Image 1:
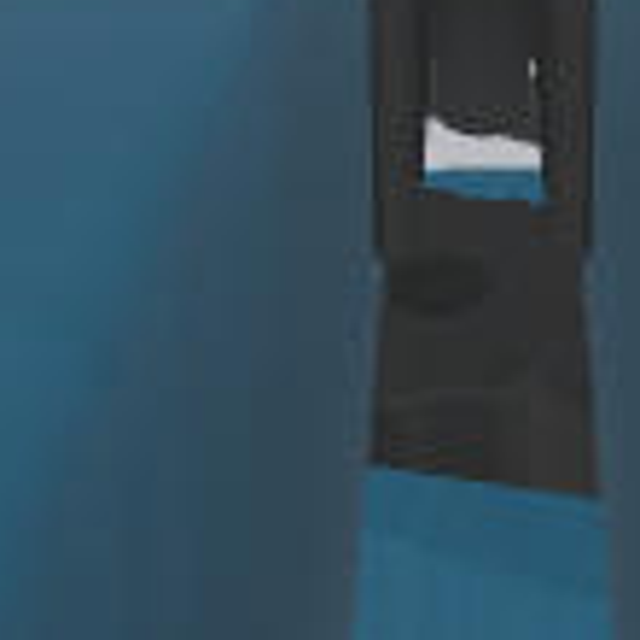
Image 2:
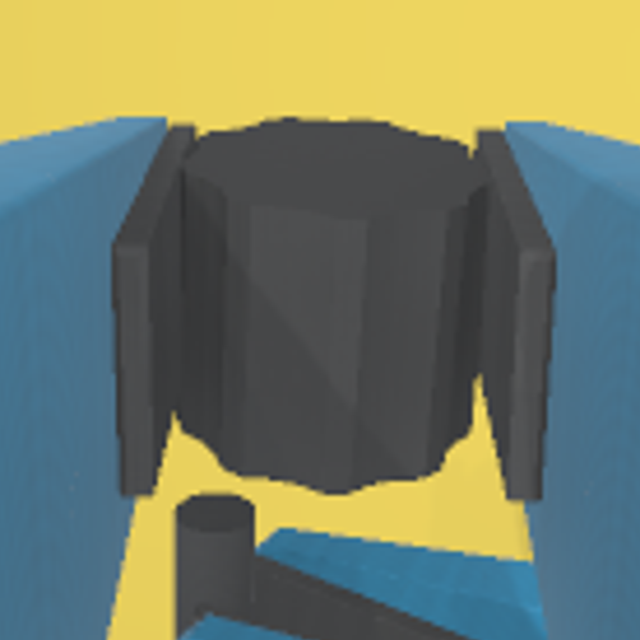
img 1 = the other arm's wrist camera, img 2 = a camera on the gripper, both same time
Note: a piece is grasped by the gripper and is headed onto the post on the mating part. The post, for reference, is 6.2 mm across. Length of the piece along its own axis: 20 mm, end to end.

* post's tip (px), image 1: [482, 109]
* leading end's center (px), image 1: [437, 285]
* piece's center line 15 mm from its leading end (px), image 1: [450, 469]
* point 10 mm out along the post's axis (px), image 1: [482, 235]
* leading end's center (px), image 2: [324, 417]
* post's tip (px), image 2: [215, 512]
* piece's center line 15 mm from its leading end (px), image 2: [335, 227]
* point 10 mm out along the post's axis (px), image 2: [217, 390]
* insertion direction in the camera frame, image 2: [-0.04, 0.95, 0.31]
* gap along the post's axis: 8.1 mm
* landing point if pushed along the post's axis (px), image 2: [320, 515]
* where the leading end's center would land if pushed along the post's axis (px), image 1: [436, 178]
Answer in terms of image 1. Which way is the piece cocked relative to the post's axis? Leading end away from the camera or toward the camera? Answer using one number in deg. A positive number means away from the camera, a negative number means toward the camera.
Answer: +2
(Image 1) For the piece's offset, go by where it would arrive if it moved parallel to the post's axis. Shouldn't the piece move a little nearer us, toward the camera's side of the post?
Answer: No
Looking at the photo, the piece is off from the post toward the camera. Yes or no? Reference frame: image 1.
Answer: Yes
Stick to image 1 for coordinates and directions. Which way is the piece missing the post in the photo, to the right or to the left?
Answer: It's missing it to the left.
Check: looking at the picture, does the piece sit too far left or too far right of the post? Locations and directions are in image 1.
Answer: Too far left
